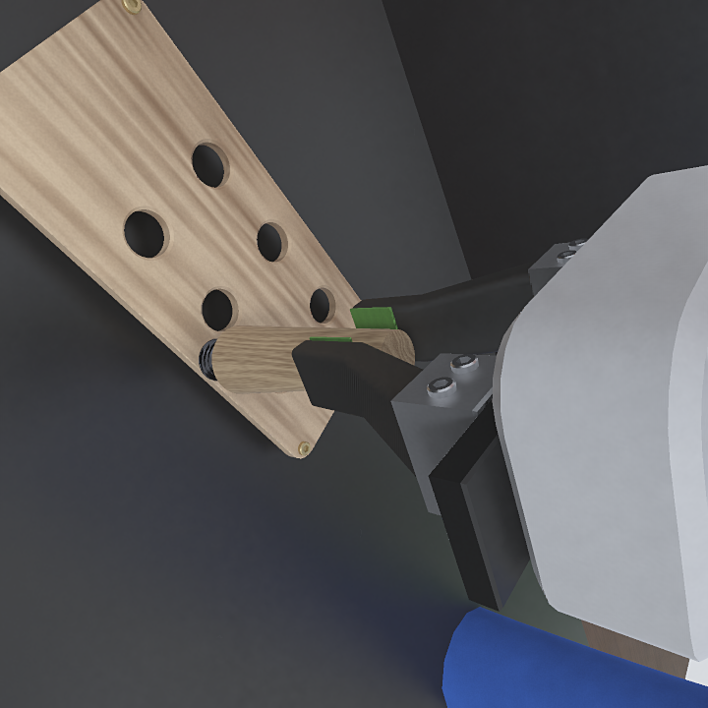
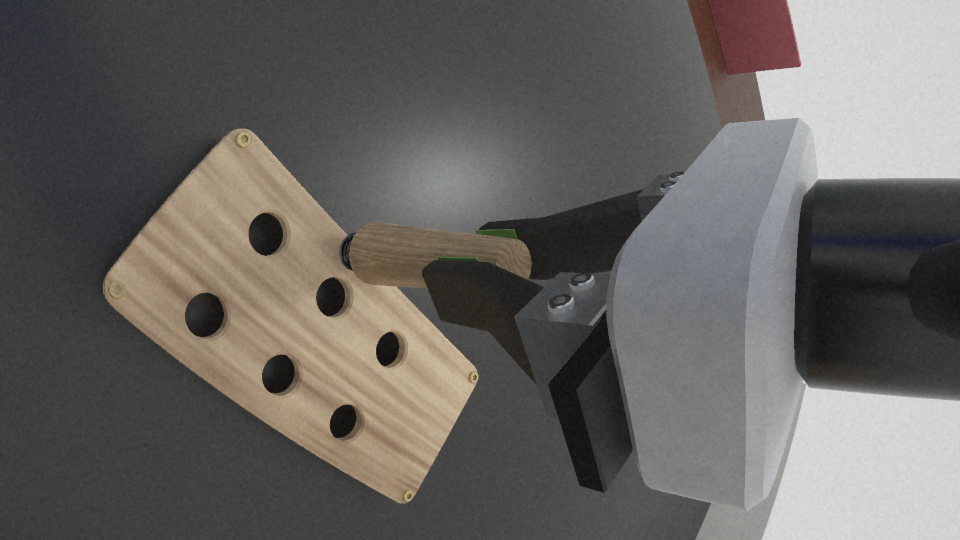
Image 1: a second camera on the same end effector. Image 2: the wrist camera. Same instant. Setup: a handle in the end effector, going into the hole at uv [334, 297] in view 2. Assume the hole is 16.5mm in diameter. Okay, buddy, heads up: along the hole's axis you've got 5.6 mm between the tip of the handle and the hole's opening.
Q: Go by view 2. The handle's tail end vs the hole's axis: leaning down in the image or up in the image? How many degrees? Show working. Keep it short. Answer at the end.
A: Tip at (355, 251)
50 mm back along its center line: (435, 258)
If it were straight, that would be at (438, 251)
The difference has a component of 7.3 px down in the image
At about 3.04 px/mm, that's 7.3 / 3.04 = 2.4 mm
Its tail end leans asin(2.4 / 50) = 3° that way, so its tip points up in the image
=> down, 3°

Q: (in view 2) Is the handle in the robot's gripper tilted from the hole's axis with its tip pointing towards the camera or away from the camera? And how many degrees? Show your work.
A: If it were straight, the handle would be seen about 33° from end-on
It's seen about 32° from end-on
Its tail end leans 33 - 32 = 1° towards the camera, so its tip points away from the camera
=> away, 1°

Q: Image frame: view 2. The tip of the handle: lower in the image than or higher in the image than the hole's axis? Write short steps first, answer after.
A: Tip at (355, 251), hole at (334, 297)
Gap along the axis ≈ 5.6 mm
Pushed straight in, it lands at (347, 251)
Its miss has a component of 46.8 px up in the image
Scale that way ≈ 2.44 px/mm
Offset = 46.8 / 2.44 = 19.2 mm
=> higher

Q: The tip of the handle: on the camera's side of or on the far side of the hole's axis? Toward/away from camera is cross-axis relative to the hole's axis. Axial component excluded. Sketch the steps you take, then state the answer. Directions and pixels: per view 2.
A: View 2: tip at (355, 251), hole at (334, 297)
View 1: tip at (216, 359), hole at (222, 310)
Let g be the gap along the axis, d the offset away from view 2's camera, and s the offset downward in view 2
s ≈ -19.1 mm
In view 2 it looks 5.5 mm out along the axis: 0.51 g + 0.85 d + 0.08 s = 5.5
In view 1 it looks -3.3 mm out along the axis: 0.55 g - 0.83 d + 0.13 s = -3.3
Solving: g = 5.8 mm, d = 4.8 mm
=> far side
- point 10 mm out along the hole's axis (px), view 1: (237, 309)
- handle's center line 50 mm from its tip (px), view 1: (309, 358)
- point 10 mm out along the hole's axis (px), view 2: (347, 299)
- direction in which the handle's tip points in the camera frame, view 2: [-0.71, -0.08, 0.70]
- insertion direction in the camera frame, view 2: [-0.73, -0.03, 0.68]
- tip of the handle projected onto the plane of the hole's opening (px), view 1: (207, 359)

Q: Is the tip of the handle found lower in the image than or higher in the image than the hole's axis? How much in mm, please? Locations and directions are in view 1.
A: lower, 18.7 mm

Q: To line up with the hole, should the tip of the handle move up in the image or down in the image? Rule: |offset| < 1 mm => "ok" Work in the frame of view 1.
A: up
